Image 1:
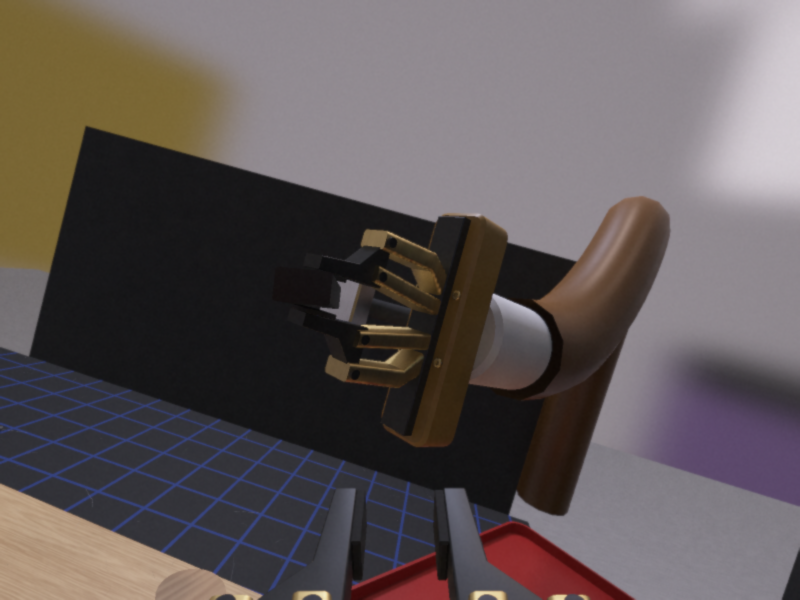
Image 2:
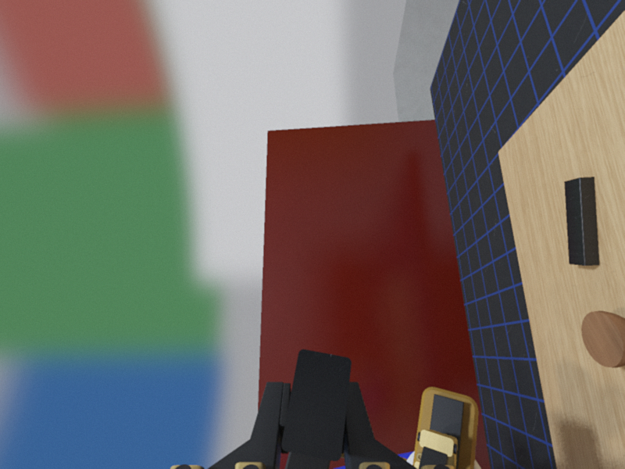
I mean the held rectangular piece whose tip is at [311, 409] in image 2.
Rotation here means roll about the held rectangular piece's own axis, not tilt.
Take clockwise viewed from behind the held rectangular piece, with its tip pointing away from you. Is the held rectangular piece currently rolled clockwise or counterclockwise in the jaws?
clockwise
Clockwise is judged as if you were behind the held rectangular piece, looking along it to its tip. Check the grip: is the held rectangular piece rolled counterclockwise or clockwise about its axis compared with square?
clockwise
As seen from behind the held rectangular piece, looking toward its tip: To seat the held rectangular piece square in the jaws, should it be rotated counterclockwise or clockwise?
counterclockwise
